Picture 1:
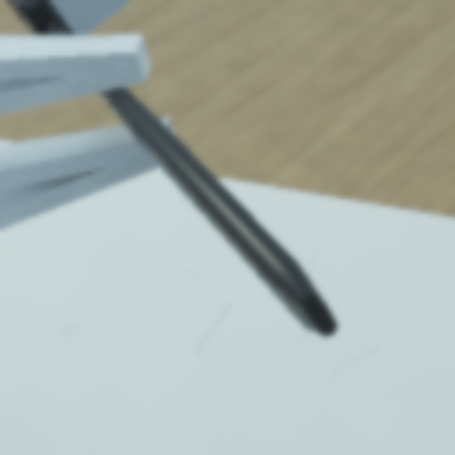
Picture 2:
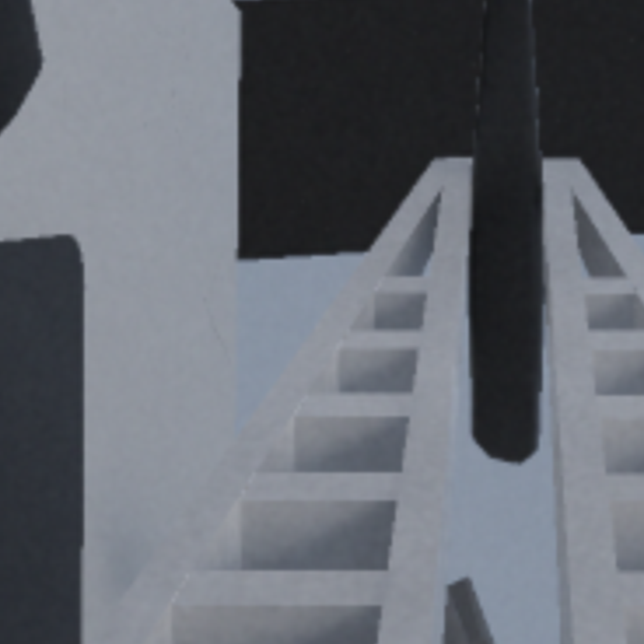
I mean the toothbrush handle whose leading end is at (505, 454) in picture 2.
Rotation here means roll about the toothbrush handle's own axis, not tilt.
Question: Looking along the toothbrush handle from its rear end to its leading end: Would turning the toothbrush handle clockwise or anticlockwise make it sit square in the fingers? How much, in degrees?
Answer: anticlockwise, 14.3°
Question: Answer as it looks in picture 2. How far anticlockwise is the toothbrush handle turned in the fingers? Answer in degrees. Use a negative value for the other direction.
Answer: -14.3
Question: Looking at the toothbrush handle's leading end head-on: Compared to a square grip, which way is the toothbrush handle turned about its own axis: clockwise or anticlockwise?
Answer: anticlockwise
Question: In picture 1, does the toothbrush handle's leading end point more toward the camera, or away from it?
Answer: toward
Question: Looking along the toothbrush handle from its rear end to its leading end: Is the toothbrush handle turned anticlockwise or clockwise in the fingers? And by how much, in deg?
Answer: clockwise, 14.3°
